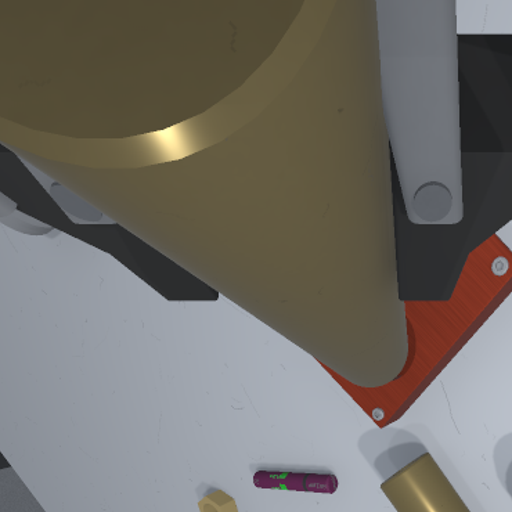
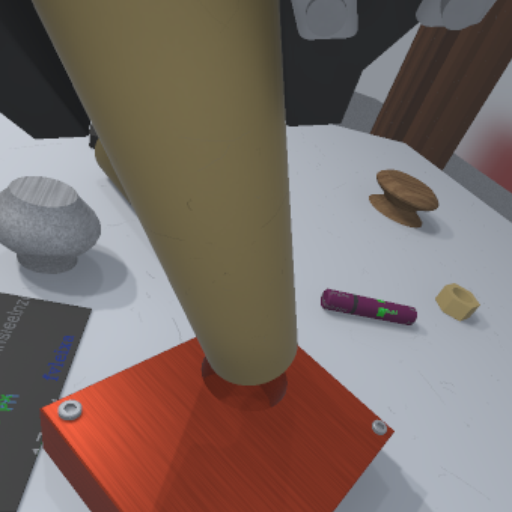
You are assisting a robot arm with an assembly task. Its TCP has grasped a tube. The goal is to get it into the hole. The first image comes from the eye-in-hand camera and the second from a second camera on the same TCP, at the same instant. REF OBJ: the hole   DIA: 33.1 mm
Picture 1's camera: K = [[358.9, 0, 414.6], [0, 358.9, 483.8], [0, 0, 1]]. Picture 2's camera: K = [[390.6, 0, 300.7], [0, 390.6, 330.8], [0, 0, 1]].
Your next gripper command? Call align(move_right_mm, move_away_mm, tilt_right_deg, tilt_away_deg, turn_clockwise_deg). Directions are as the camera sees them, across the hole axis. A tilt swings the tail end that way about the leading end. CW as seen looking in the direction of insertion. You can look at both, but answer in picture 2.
align(2.4, 0.1, 18, 22, 0)
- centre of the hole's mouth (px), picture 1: [382, 344]
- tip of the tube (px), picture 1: [369, 347]
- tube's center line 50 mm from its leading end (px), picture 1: [346, 308]
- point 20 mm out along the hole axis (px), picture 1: [359, 346]
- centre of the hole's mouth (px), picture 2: [245, 373]
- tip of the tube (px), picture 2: [252, 343]
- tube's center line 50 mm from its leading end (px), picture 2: [225, 239]
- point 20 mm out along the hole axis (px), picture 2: [262, 337]
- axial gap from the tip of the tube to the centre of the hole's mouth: 15.8 mm
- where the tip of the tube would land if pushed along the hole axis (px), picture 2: [239, 371]
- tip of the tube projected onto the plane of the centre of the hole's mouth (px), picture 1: [386, 345]
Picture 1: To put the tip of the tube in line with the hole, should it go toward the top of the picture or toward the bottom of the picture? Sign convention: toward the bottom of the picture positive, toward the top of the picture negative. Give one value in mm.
-0.7
